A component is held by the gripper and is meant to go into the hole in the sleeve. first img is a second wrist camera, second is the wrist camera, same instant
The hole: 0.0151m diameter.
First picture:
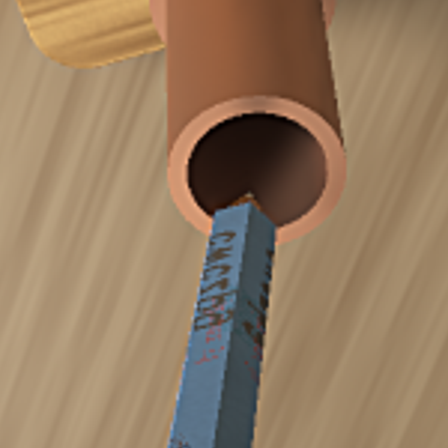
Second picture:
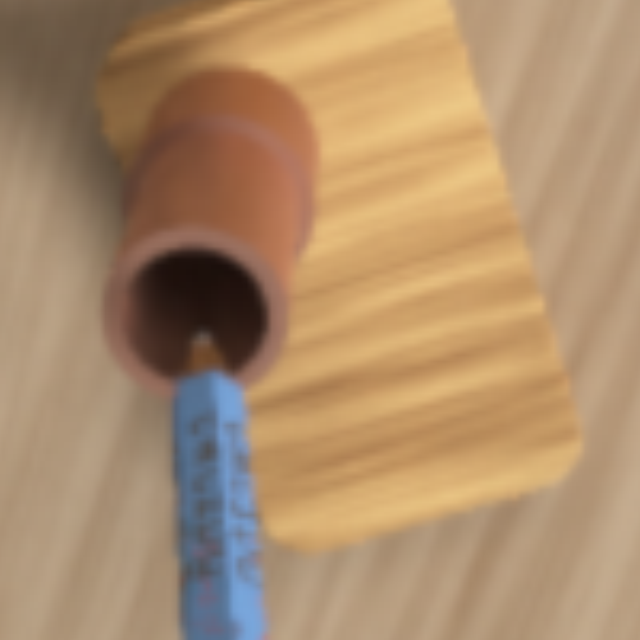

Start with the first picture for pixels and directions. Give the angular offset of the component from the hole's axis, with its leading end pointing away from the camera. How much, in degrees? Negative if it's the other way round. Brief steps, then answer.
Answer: If it were straight, the component would be seen about 35° from end-on
It's seen about 21° from end-on
Its rear end leans 35 - 21 = 14° closer to the camera, so its leading end points farther from the camera
Answer: 14
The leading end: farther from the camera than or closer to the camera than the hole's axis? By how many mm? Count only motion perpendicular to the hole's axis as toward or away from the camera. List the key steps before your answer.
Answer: The first picture: leading end at [248, 196], hole at [257, 172]
The second picture: leading end at [202, 334], hole at [194, 317]
Let g be the gap along the axis, d the offset away from the first picture's camera, and s the offset to the right in the first picture
s ≈ -1.1 mm
In the first picture it looks 2.4 mm out along the axis: 0.57 g + 0.82 d = 2.4
In the second picture it looks 1.5 mm out along the axis: 0.36 g - 0.89 d + 0.29 s = 1.5
Solving: g = 4.5 mm, d = -0.2 mm
Answer: 0.2 mm closer
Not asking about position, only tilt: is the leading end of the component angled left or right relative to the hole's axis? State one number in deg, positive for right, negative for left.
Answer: 5
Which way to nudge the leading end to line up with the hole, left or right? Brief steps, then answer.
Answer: Leading end at [248, 196], hole at [257, 172]
Gap along the axis ≈ 4.5 mm
Pushed straight in, it lands at [246, 171]
Its miss has a component of 10.4 px left
Scale that way ≈ 9.38 px/mm
Offset = 10.4 / 9.38 = 1.1 mm
Answer: right
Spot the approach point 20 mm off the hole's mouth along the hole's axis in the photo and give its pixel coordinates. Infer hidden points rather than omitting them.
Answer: [266, 291]
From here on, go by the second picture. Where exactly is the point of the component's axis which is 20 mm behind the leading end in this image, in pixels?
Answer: [211, 461]
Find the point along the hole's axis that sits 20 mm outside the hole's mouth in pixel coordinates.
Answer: [177, 393]
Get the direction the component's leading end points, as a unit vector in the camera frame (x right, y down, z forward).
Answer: [-0.12, -0.60, 0.79]
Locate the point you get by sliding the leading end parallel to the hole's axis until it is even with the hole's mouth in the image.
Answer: [206, 318]
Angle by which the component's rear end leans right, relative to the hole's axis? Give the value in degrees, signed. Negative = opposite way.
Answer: 9
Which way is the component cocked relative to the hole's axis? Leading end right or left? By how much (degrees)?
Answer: 9° left
